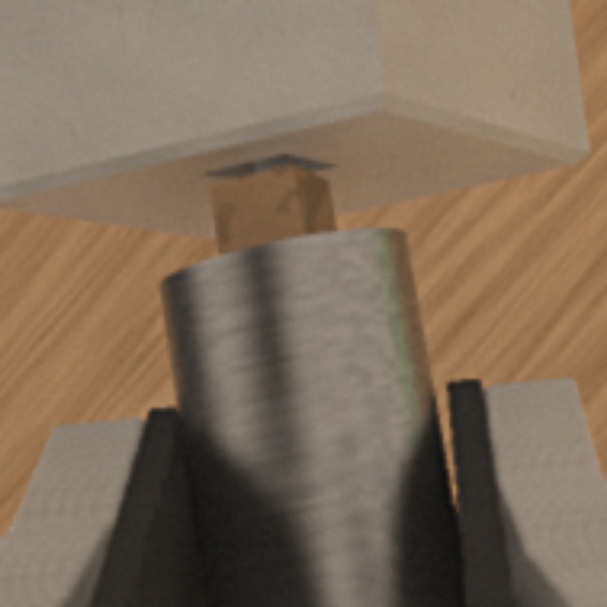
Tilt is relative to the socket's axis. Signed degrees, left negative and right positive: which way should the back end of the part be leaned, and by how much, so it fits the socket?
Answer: -3°
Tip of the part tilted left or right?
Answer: Left
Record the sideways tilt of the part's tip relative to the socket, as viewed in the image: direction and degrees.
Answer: Left, 3°
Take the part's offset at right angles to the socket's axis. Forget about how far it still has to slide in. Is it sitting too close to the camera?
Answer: Yes
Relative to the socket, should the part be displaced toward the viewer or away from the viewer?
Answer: Away from the viewer
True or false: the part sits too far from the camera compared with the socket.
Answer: False
